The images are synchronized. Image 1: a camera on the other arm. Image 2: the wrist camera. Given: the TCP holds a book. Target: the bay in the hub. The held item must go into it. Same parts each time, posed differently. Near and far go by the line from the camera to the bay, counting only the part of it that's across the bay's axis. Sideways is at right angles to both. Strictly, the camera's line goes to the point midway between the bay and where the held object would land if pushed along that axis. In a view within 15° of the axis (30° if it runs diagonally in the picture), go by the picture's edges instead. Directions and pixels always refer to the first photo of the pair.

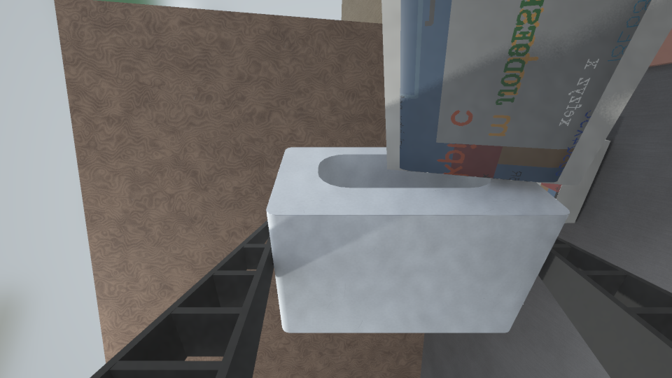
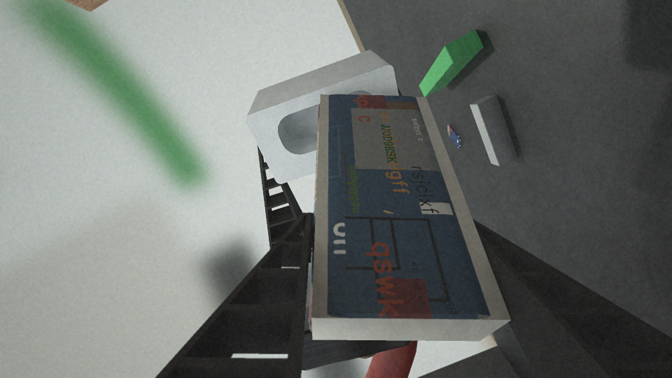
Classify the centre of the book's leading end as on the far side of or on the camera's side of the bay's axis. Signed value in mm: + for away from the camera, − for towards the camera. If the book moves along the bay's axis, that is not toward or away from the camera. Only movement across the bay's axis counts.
8.9
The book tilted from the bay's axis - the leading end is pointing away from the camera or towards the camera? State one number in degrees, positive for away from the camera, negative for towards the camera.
16
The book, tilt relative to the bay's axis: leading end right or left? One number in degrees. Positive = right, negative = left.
4
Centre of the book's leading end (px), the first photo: [471, 155]
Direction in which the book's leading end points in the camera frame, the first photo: [0.16, 0.69, 0.70]

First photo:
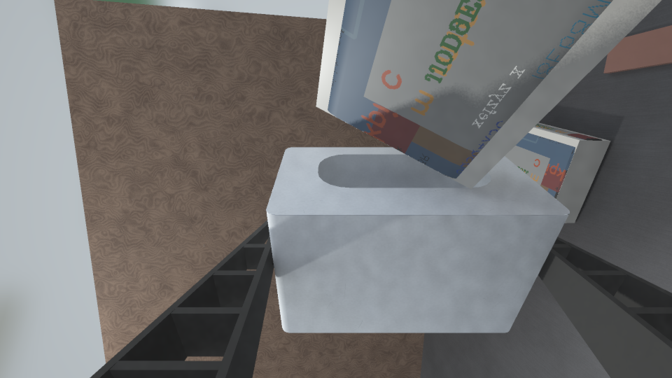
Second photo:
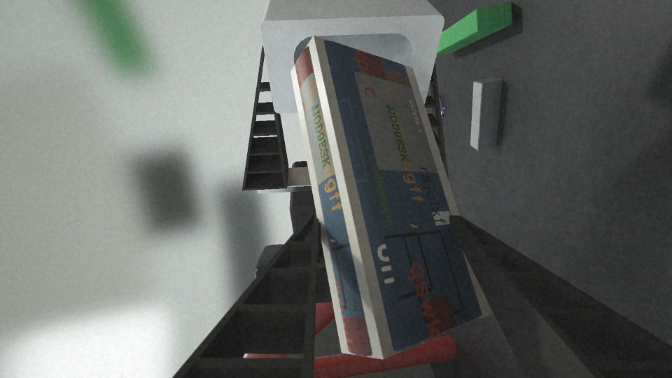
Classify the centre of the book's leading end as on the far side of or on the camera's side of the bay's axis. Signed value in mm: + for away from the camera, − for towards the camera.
2.5
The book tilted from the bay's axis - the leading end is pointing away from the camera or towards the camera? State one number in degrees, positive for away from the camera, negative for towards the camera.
25
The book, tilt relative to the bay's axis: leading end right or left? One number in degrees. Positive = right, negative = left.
-14
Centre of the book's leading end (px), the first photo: [401, 125]
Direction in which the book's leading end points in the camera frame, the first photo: [-0.13, 0.52, 0.85]

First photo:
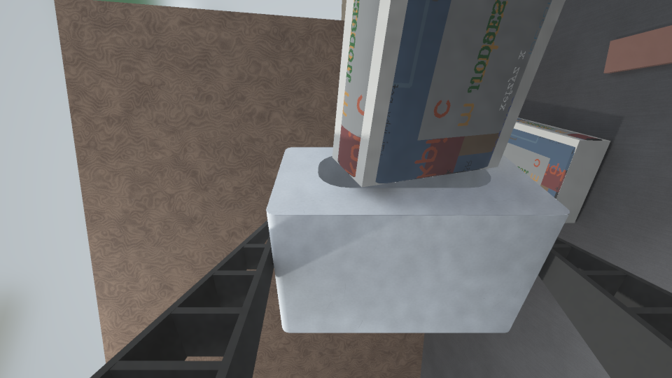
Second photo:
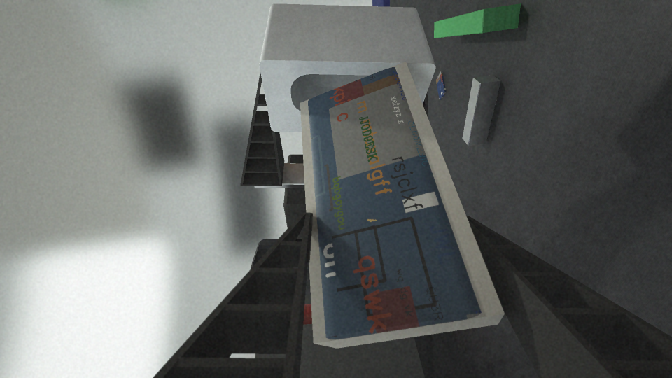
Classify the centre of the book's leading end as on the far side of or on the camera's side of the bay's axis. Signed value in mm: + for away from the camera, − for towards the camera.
1.5
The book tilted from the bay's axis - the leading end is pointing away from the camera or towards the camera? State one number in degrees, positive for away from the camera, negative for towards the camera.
-2
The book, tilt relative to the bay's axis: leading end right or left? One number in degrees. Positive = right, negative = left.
-4
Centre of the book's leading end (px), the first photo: [415, 162]
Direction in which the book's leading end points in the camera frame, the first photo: [-0.08, 0.86, 0.51]

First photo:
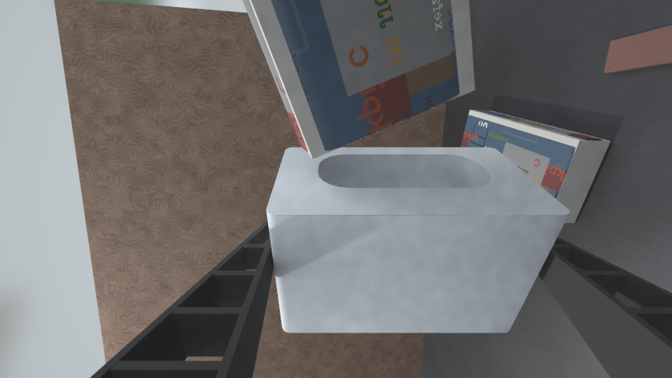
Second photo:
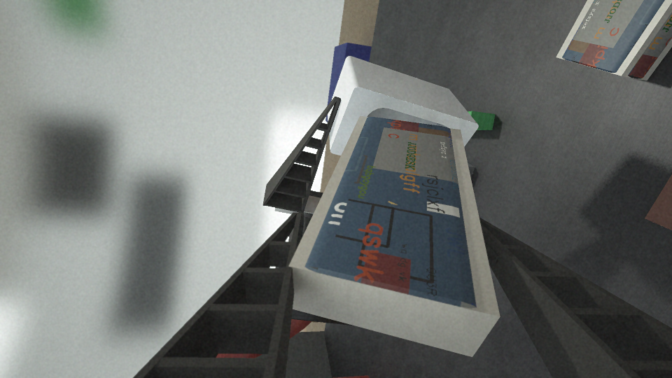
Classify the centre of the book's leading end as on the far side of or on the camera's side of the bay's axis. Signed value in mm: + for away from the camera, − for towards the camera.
2.7
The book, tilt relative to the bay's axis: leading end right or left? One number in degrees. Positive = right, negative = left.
18
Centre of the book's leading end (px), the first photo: [380, 117]
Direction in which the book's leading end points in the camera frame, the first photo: [0.31, 0.81, 0.50]

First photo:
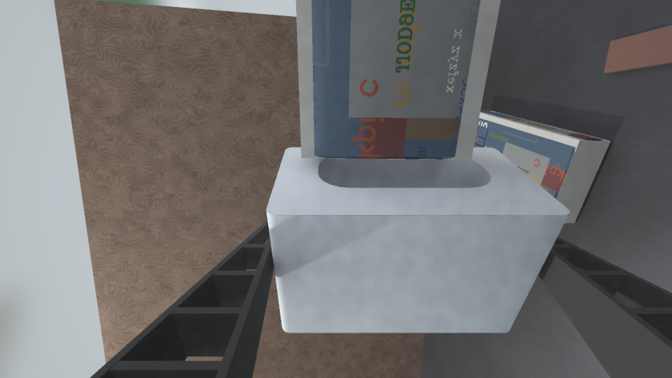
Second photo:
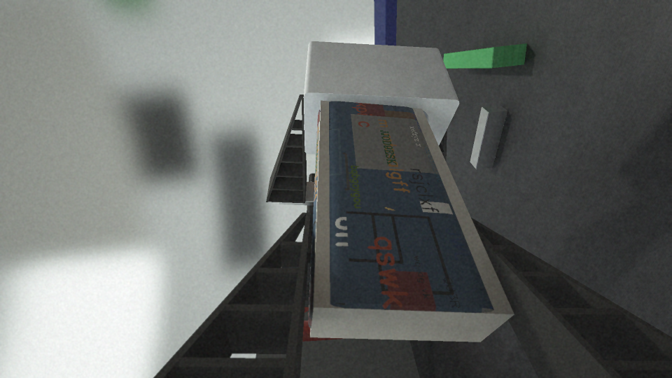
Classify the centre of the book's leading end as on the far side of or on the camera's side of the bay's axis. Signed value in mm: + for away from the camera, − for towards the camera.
4.1
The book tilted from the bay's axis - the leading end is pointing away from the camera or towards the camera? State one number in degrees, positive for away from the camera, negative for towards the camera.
-9
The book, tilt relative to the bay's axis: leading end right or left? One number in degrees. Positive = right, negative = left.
2
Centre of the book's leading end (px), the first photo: [380, 151]
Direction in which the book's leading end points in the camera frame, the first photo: [0.00, 0.93, 0.37]

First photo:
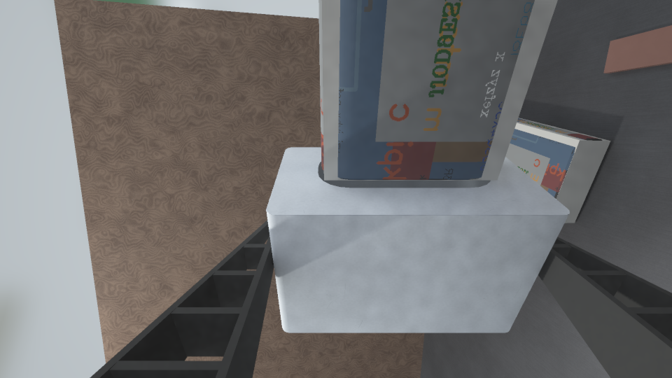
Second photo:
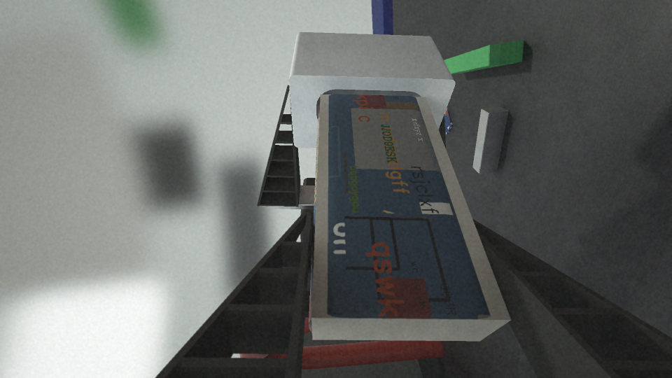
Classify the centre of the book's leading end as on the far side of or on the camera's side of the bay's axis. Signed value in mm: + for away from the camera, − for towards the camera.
0.0
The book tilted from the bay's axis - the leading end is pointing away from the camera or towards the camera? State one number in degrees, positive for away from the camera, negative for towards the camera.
0
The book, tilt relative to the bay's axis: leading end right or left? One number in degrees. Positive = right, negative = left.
0
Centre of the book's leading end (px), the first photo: [402, 165]
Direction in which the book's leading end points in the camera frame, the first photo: [0.00, 0.85, 0.52]
